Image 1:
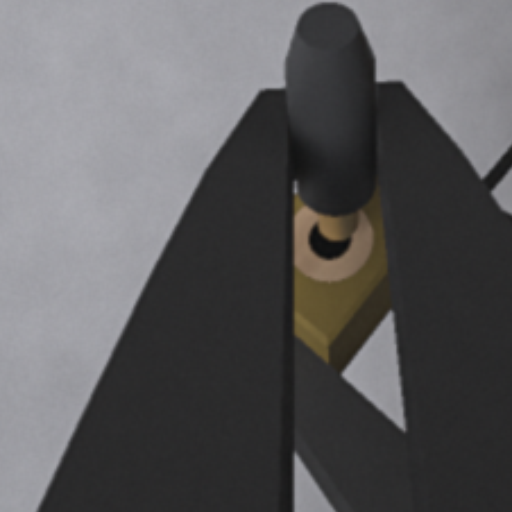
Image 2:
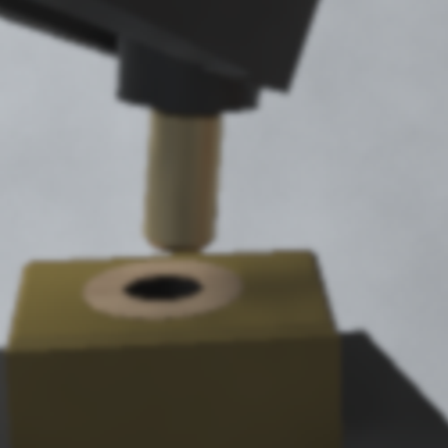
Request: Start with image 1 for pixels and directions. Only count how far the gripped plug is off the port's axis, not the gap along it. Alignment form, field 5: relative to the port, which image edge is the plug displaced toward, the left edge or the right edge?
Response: Right edge

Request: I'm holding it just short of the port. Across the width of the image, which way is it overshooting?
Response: To the right.

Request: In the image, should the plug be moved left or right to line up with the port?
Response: Left

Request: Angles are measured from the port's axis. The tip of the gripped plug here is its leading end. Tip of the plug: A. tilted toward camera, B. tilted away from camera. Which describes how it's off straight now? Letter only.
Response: A

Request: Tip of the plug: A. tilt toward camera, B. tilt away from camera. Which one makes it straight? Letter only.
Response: B
